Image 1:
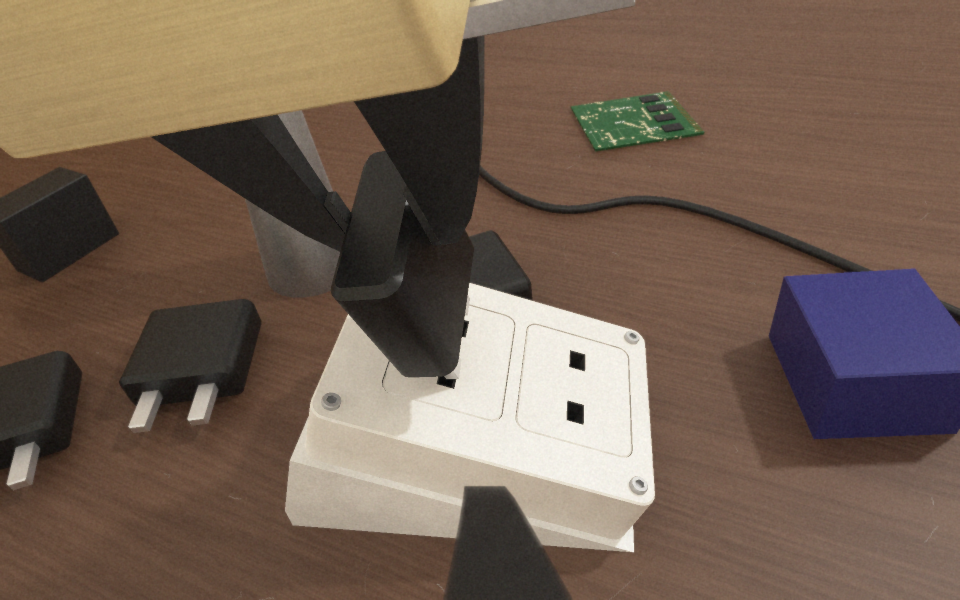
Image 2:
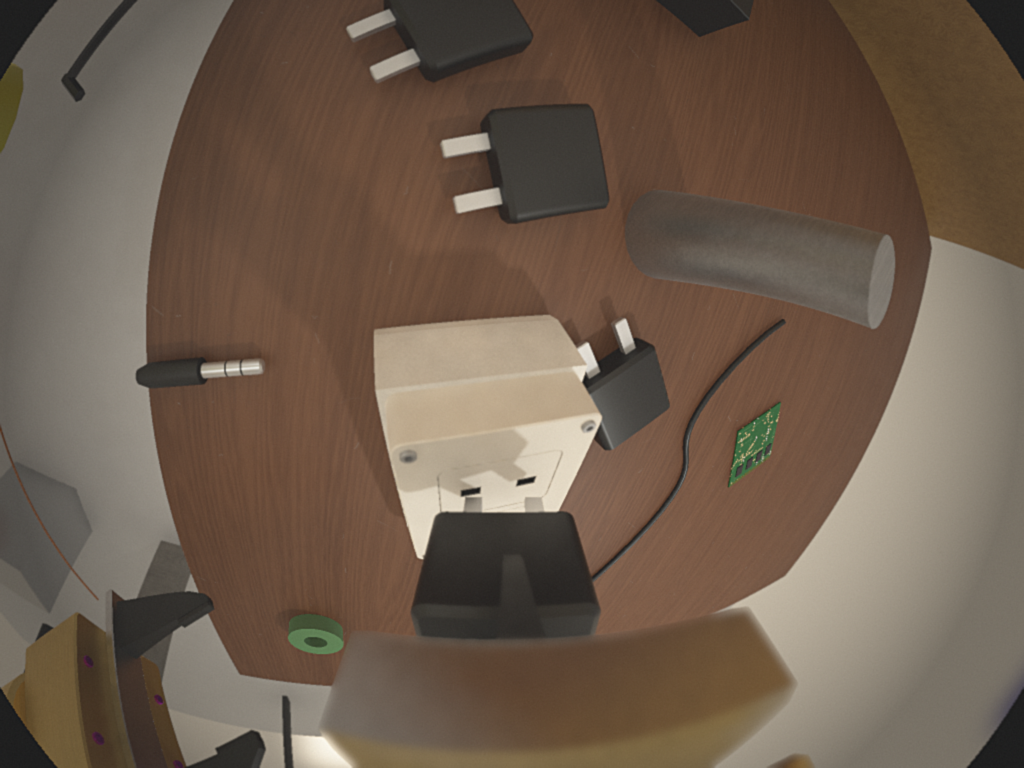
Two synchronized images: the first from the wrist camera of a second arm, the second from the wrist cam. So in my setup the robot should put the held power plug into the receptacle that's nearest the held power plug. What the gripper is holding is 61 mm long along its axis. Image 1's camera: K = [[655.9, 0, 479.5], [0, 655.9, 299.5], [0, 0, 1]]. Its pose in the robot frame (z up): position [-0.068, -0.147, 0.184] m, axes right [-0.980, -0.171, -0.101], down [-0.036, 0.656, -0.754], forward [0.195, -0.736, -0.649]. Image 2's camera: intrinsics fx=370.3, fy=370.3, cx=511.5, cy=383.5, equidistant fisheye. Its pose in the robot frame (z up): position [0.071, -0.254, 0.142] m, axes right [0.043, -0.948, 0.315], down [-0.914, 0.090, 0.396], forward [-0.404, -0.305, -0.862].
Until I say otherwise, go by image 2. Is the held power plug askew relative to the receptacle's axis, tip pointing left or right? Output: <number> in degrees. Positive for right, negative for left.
9

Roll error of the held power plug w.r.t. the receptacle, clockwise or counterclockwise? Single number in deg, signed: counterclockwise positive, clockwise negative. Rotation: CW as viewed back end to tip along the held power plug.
1

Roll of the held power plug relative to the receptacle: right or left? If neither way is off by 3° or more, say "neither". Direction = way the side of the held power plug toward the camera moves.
neither

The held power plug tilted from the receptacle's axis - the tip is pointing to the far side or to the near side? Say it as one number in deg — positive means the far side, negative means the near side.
32
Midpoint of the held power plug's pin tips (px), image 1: (459, 338)
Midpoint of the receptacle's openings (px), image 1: (453, 351)
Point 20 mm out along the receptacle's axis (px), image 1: (468, 307)
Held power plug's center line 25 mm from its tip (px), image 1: (431, 295)
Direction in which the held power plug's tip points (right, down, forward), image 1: [0.29, 0.53, 0.80]
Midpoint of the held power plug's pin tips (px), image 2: (503, 500)
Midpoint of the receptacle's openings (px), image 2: (498, 486)
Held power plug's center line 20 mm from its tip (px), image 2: (504, 533)
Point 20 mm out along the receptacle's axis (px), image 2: (514, 533)
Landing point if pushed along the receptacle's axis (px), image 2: (499, 487)
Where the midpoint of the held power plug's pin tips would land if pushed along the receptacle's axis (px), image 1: (454, 351)
